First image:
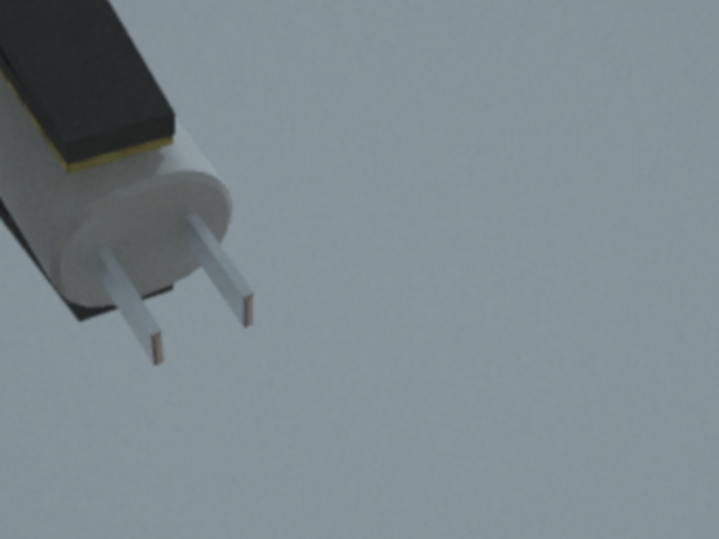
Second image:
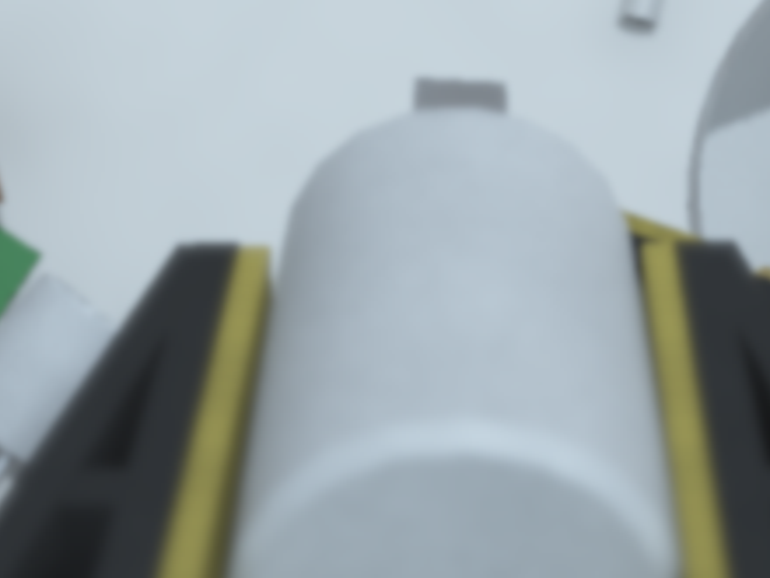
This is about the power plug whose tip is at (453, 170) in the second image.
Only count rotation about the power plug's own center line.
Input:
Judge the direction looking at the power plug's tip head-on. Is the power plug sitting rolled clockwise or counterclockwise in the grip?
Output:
counterclockwise

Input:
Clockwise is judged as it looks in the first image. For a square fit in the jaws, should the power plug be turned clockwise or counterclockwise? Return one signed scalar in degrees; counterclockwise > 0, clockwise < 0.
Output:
-4

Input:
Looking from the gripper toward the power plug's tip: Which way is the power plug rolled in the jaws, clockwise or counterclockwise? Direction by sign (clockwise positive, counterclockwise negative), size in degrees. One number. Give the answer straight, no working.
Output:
4
